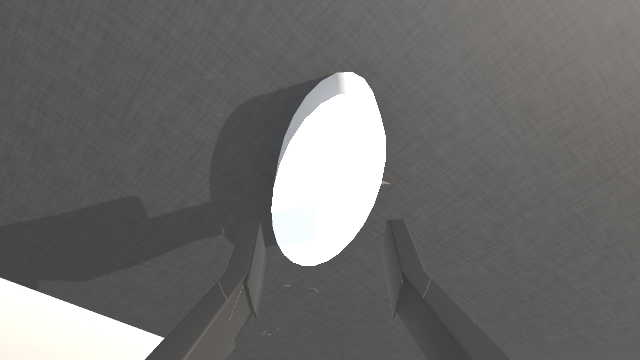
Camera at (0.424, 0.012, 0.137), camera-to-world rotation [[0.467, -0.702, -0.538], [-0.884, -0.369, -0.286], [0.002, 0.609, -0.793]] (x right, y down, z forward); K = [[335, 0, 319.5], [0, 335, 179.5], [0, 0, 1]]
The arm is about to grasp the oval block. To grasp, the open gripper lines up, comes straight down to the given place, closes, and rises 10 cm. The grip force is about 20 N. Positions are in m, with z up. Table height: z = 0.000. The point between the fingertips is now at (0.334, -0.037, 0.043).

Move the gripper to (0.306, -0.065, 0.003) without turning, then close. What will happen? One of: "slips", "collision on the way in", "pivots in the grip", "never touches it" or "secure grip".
collision on the way in

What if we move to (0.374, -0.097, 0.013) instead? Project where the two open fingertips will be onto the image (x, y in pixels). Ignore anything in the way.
(422, 179) and (528, 178)

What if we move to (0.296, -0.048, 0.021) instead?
(260, 257) and (352, 256)

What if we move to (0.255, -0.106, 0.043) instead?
(322, 357) and (405, 356)

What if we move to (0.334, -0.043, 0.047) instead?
(276, 251) and (397, 250)

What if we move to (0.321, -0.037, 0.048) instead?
(250, 267) and (367, 266)

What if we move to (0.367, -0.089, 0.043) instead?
(416, 232) and (539, 230)

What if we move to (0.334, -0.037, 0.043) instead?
(263, 240) and (383, 239)
